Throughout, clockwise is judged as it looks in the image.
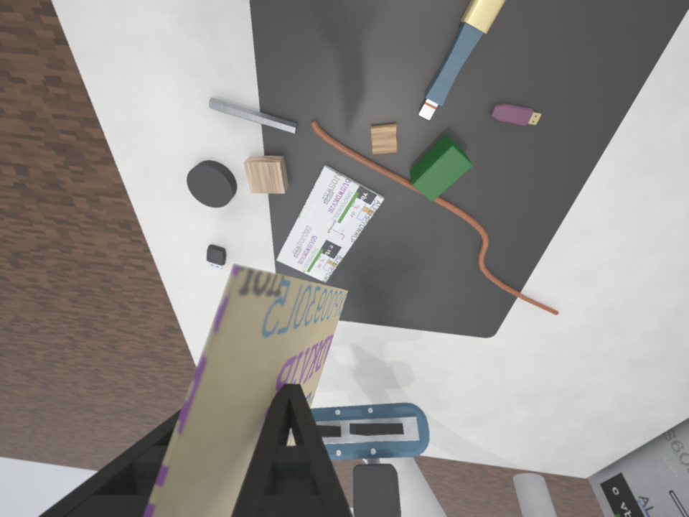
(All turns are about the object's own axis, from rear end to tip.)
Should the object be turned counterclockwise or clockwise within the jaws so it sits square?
counterclockwise
